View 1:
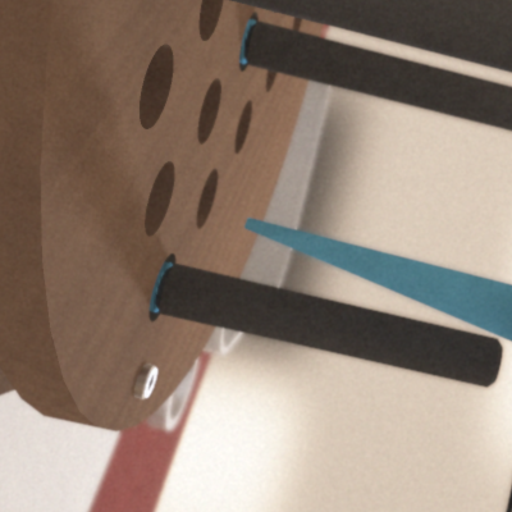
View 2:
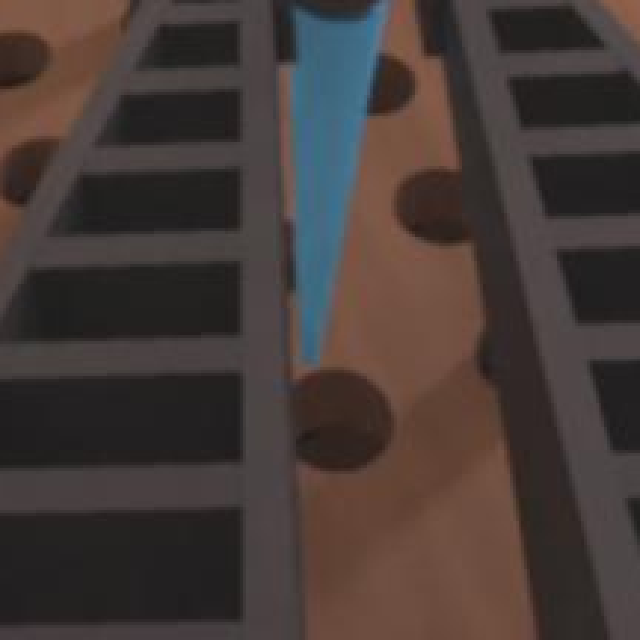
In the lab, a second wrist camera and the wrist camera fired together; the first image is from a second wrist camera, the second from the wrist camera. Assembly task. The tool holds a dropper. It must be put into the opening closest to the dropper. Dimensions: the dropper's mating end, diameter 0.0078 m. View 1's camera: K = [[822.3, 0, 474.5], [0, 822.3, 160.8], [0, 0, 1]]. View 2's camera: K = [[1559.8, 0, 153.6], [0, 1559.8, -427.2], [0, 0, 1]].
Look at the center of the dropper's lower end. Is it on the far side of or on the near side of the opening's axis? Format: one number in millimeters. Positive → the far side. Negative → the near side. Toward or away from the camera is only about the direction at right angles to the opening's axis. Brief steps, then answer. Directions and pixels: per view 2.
View 2: tip at (308, 358), opening at (335, 419)
View 1: tip at (246, 222), opening at (160, 198)
Let g be the gap along the axis, d the offset away from view 2's camera, and s the offset to the right in view 2
s ≈ -2.0 mm
In view 2 it looks 4.7 mm out along the axis: 0.62 g + 0.79 d + 0.01 s = 4.7
In view 1 it looks 11.3 mm out along the axis: 0.97 g + 0.22 d + 0.14 s = 11.3
Solving: g = 12.9 mm, d = -4.1 mm
Answer: -4.1
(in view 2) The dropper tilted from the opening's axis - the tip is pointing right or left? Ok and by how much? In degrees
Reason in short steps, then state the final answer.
Tip at (308, 358)
30 mm back along its center line: (328, 88)
If it were straight, that would be at (288, 86)
The difference has a component of 40.2 px right
At about 12.67 px/mm, that's 40.2 / 12.67 = 3.2 mm
Its rear end leans asin(3.2 / 30) = 6° that way, so its tip points left
Answer: 6° left
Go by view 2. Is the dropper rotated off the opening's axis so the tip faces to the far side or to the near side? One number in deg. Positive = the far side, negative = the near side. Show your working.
Tip at (308, 358)
30 mm back along its center line: (328, 88)
If it were straight, that would be at (288, 86)
The difference has a component of 1.5 px to the near side
At about 8.85 px/mm, that's 1.5 / 8.85 = 0.2 mm
Its rear end leans asin(0.2 / 30) = 0° that way
Answer: 0
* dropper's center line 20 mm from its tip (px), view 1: (387, 270)
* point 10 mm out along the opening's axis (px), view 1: (231, 215)
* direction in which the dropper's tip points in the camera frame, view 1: [-0.94, -0.33, -0.12]
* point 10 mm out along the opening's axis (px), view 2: (330, 341)
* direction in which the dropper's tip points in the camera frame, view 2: [-0.01, 0.92, 0.40]
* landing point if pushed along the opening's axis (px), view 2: (315, 462)
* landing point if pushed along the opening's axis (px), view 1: (149, 199)
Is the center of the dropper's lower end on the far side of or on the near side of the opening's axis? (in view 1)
near side
